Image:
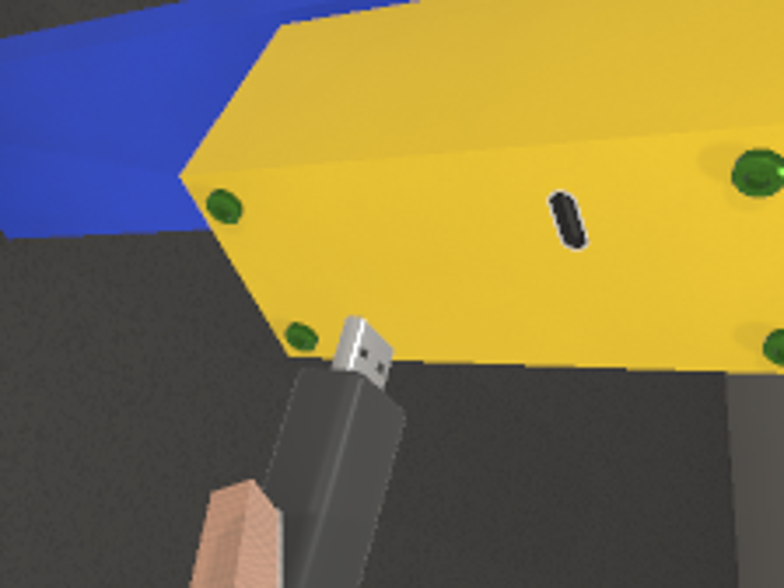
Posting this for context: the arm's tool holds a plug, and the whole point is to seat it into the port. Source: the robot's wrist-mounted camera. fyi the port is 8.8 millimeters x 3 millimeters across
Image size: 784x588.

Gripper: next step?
Swing the plug's back end 9° left and 12° closer to the camera, pivoting on its tip. Shift the plug 0.015 m right and 0.003 m farther from the camera. Then push it straight in.

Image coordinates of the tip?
[370, 333]

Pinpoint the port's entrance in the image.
[568, 221]

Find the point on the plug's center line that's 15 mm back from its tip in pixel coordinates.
[333, 461]

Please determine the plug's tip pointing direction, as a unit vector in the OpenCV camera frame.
[0.28, -0.93, 0.25]

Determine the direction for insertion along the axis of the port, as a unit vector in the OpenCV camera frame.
[0.41, -0.80, 0.44]

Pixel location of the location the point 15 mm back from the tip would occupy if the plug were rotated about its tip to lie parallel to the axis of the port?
[315, 441]

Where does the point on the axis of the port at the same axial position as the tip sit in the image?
[488, 405]

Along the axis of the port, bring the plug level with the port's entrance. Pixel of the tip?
[463, 153]
